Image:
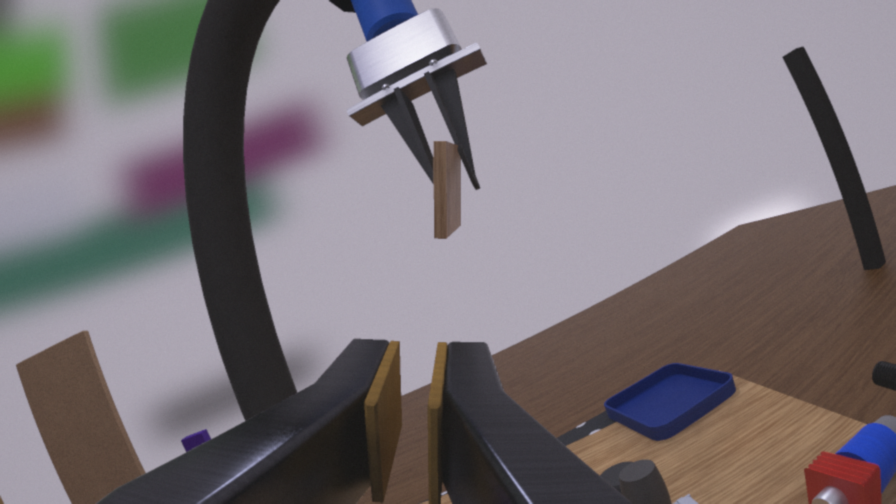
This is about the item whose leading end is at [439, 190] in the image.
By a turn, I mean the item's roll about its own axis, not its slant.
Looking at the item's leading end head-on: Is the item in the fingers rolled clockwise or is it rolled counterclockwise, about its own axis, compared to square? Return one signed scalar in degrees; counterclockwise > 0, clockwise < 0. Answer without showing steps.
-25

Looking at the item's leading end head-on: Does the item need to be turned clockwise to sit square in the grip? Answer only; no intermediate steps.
No

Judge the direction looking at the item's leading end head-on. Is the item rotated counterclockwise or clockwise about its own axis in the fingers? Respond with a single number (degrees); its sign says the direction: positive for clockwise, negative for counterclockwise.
+25
